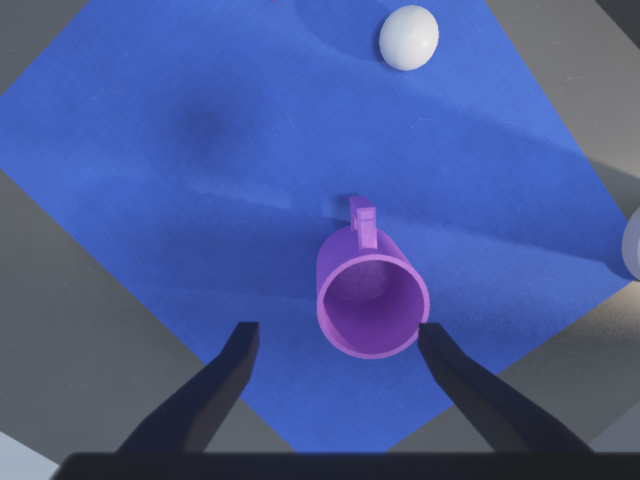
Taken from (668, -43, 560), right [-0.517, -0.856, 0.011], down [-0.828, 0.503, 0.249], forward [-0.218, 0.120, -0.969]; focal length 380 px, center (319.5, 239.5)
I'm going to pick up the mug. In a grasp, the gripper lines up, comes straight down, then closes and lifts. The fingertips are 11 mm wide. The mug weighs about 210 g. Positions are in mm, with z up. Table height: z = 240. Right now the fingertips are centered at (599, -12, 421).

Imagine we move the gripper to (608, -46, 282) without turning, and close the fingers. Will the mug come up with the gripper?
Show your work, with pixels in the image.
Open fingertips: (317, 210) and (403, 211)
Their height above the table: 42 mm
Way in: clear.
The fingers overlap it by 37 mm from their tips.
Width at the pads: 12 mm
Once gripped, the pads press on it head-on.
Weight: about 210 g
Center of mass: (363, 273), 50 mm horizontally from the middle of where it's gripped
The pads can hold that.
Answer: Yes.
